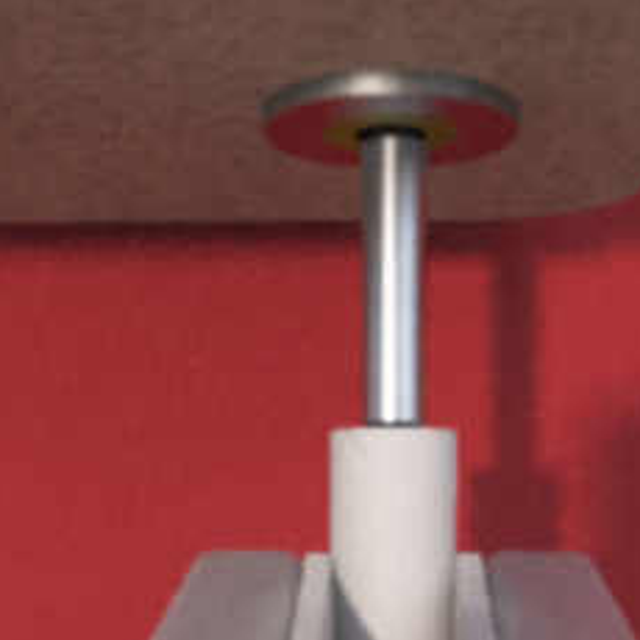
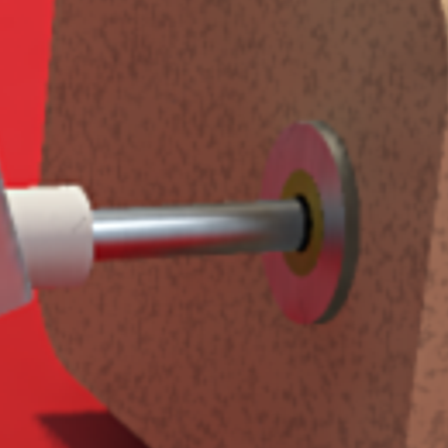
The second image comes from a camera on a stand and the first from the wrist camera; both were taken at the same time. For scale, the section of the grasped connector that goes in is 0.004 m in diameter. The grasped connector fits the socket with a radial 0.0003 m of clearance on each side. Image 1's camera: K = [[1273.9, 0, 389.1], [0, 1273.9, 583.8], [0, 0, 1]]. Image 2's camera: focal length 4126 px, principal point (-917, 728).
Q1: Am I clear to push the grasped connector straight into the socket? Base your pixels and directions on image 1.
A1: Yes. It's lined up and straight, so guide it straight in.
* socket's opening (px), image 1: (390, 134)
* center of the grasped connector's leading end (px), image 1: (394, 137)
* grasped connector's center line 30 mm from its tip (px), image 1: (393, 625)
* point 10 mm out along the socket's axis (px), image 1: (391, 299)
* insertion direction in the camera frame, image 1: [-0.01, -1.00, -0.06]
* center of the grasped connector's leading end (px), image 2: (300, 224)
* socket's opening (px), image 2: (300, 223)
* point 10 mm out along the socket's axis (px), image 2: (176, 230)
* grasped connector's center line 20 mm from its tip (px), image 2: (50, 238)
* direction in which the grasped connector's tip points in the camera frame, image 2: [0.99, -0.07, 0.12]
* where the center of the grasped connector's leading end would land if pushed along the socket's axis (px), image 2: (302, 224)
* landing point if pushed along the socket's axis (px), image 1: (394, 134)
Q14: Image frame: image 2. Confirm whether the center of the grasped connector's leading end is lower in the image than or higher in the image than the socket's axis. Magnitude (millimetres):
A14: 0 mm
